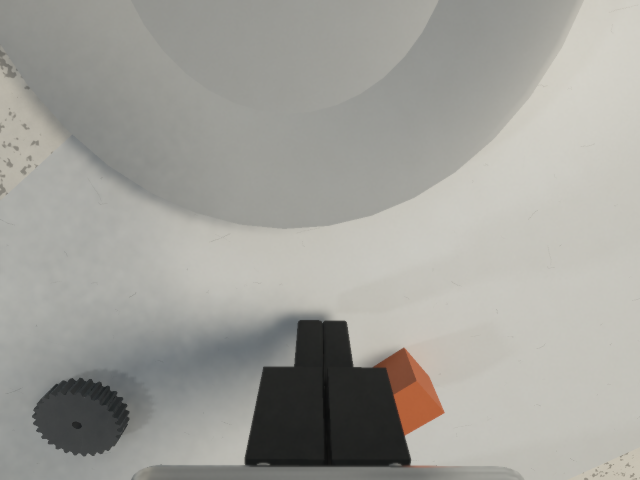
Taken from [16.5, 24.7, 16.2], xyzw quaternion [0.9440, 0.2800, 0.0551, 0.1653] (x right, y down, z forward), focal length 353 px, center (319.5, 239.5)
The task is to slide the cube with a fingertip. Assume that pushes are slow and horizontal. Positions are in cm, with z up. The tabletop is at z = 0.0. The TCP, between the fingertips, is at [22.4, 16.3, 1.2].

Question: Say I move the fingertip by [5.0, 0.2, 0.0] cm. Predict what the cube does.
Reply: It slides, and turns clockwise by about 40° (seen from above).

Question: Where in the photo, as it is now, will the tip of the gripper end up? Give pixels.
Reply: [404, 370]

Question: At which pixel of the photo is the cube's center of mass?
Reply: [403, 390]

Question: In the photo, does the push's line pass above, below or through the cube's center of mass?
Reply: Above it

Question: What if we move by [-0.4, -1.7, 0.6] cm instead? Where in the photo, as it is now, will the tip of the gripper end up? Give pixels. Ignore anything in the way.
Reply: [296, 356]

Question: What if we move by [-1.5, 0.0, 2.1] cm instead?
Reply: [294, 342]

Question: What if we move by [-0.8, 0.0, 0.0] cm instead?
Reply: [309, 322]

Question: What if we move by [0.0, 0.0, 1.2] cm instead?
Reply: [322, 344]

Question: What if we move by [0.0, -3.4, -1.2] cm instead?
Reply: [288, 360]

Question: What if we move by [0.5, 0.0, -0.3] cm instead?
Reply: [331, 330]
